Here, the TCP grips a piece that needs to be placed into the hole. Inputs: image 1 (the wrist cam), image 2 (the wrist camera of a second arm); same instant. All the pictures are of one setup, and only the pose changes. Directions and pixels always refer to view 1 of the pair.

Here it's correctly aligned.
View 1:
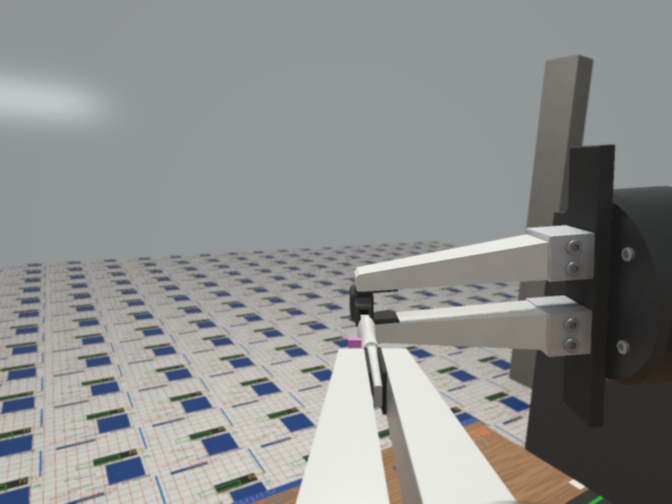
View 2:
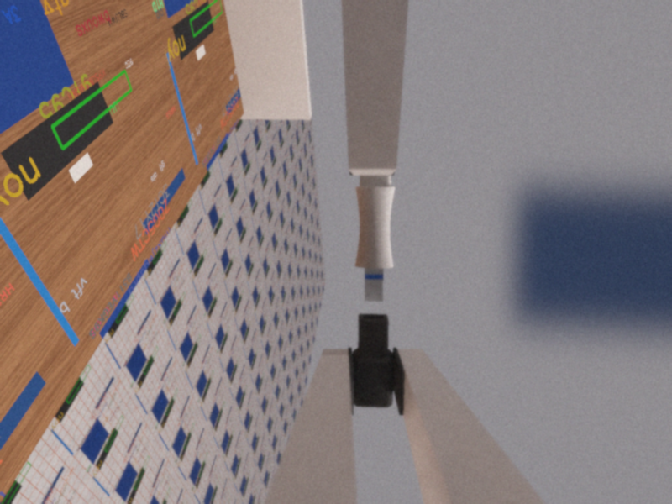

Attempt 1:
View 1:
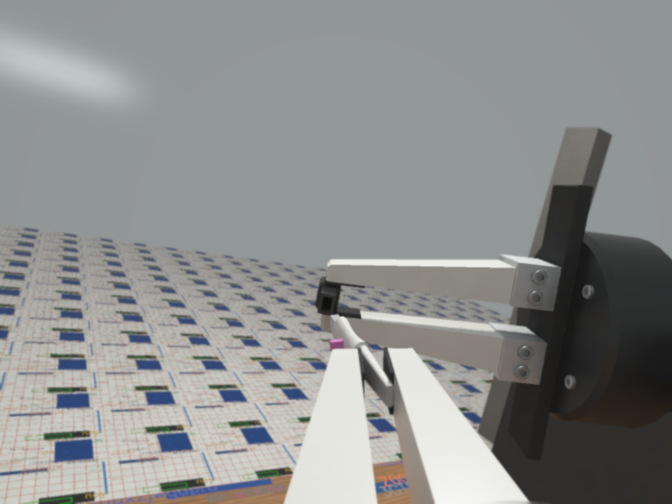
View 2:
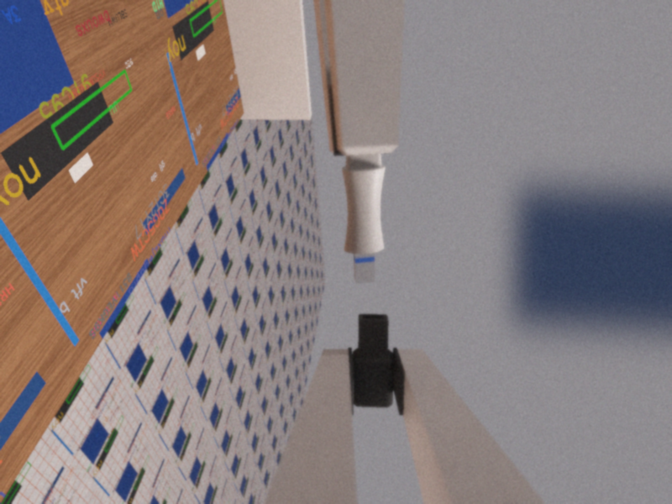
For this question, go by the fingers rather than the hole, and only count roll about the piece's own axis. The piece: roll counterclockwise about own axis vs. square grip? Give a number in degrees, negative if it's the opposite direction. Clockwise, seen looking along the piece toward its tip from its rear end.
-1
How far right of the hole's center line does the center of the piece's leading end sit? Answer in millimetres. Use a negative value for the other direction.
3.4
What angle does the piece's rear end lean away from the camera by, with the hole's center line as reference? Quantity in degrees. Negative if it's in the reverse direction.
2
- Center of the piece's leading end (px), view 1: (333, 321)
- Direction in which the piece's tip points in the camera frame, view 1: [-0.27, -0.19, 0.94]

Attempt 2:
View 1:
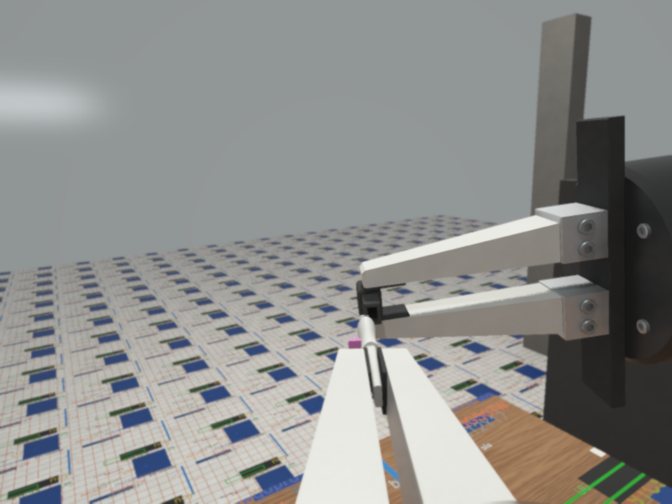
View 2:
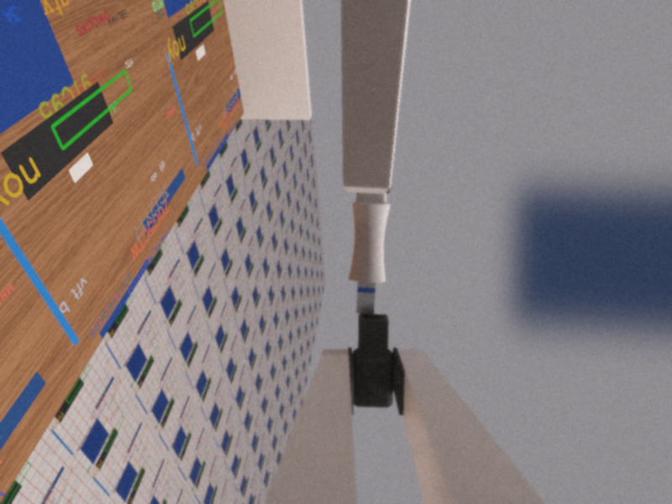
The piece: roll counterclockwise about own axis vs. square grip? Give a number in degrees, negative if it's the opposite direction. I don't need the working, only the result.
3
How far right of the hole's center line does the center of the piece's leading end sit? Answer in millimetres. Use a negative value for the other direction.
-3.1
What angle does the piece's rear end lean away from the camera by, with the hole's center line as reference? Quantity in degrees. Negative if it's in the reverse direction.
-2
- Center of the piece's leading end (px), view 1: (364, 321)
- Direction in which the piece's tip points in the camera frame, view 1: [0.00, -0.18, 0.98]

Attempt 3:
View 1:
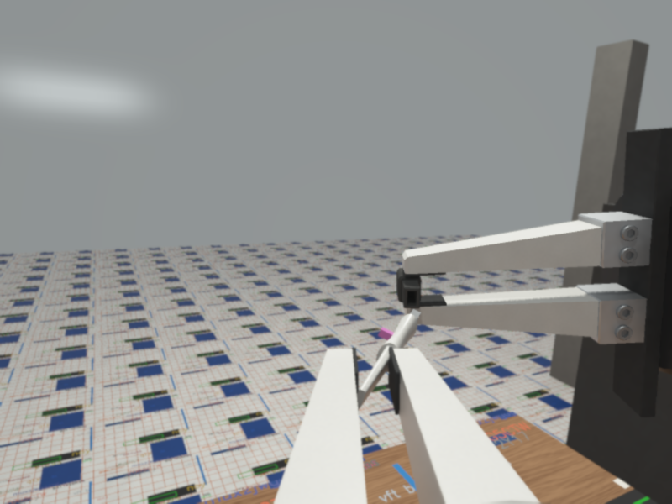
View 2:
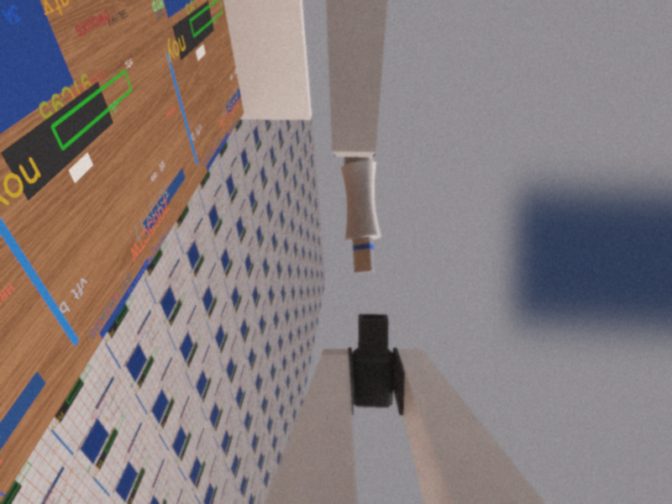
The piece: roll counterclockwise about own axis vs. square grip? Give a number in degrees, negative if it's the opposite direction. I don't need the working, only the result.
-18
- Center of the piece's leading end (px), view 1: (414, 316)
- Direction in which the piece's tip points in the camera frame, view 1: [0.41, -0.25, 0.88]
